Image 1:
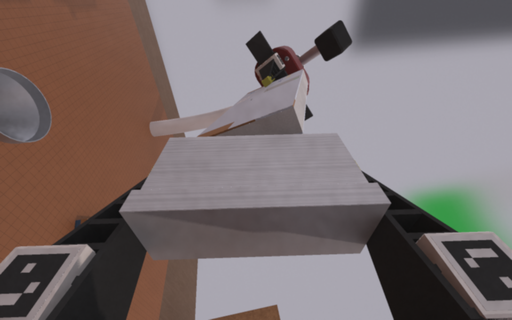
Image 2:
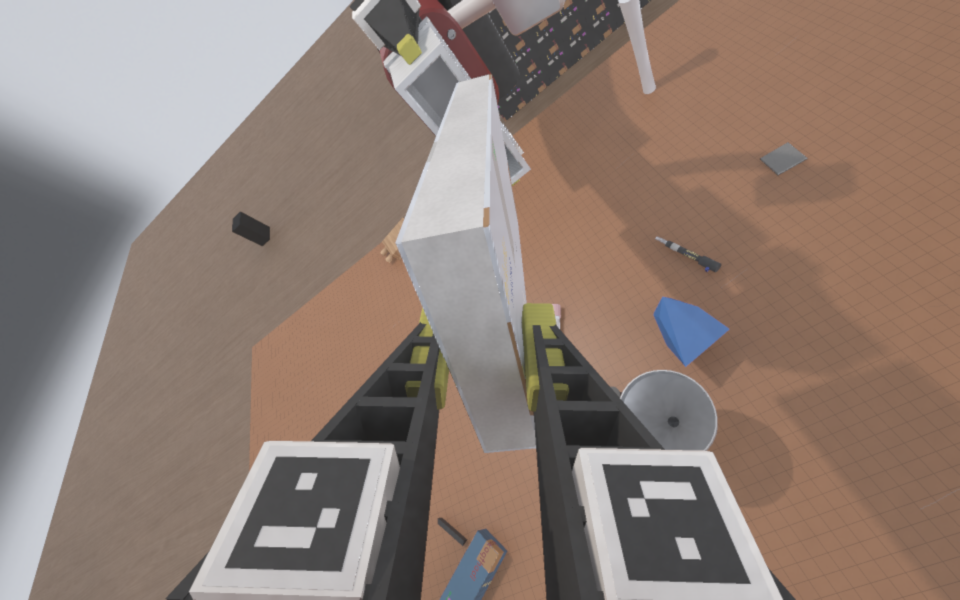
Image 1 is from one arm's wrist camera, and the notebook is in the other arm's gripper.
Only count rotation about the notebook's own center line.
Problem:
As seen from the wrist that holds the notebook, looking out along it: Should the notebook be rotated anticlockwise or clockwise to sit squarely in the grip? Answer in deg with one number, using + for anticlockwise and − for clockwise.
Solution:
-13
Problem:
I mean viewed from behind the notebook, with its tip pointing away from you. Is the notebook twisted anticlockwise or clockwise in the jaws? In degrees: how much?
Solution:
13° anticlockwise
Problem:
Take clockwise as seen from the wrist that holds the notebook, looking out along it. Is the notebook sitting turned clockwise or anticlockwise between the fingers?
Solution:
anticlockwise
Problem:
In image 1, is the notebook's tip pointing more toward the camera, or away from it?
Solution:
toward
